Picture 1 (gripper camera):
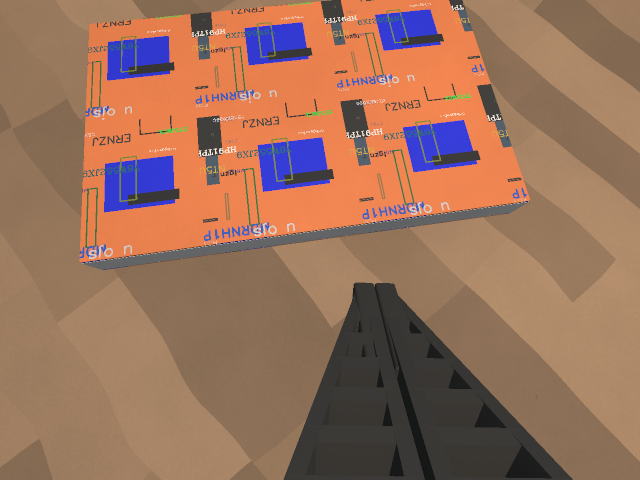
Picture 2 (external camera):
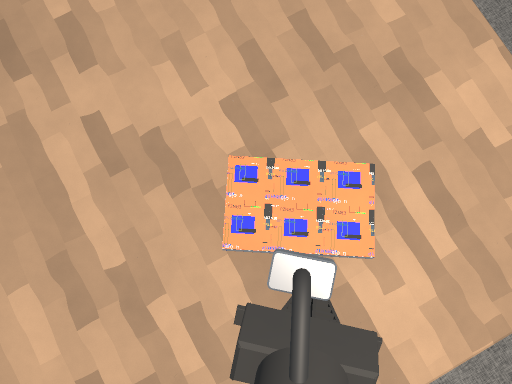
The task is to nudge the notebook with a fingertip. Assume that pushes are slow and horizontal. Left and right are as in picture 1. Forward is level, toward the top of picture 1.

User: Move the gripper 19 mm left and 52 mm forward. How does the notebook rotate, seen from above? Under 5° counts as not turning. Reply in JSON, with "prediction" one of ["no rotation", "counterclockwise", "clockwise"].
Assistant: {"prediction": "no rotation"}
